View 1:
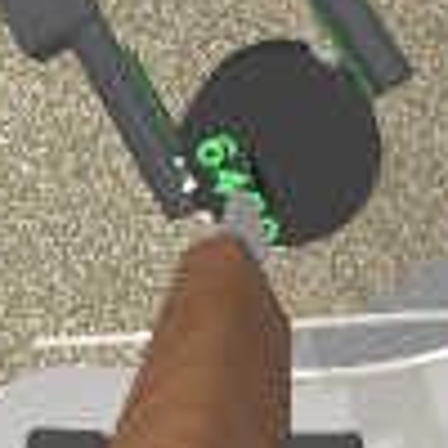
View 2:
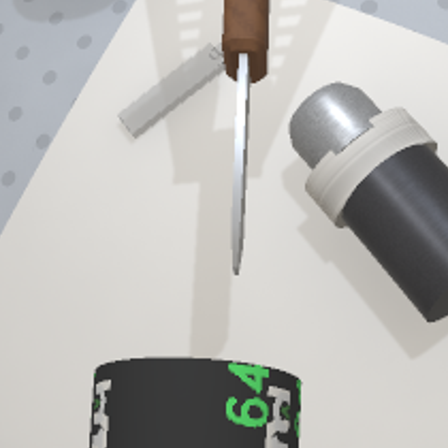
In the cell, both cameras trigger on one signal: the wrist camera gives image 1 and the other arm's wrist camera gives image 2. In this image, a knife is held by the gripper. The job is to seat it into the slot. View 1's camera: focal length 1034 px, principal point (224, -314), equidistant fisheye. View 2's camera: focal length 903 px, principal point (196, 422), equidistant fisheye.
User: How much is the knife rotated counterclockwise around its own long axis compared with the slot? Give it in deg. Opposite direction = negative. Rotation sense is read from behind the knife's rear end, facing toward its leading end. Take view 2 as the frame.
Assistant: 0

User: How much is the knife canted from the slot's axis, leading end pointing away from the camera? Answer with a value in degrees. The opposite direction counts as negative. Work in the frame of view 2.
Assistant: 0

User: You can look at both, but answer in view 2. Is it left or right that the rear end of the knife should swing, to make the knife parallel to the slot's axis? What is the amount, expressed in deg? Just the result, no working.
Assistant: 0°
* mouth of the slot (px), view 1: (257, 178)
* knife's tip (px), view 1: (252, 206)
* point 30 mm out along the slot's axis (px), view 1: (251, 214)
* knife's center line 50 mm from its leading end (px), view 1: (237, 293)
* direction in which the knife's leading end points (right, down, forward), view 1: [0.07, 0.25, 0.97]
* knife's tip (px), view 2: (235, 271)
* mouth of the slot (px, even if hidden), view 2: (230, 382)
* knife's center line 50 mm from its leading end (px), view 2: (244, 66)
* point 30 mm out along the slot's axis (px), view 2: (236, 244)
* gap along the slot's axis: 24.0 mm
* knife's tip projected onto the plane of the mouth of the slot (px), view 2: (230, 382)
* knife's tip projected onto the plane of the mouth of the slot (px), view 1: (257, 178)
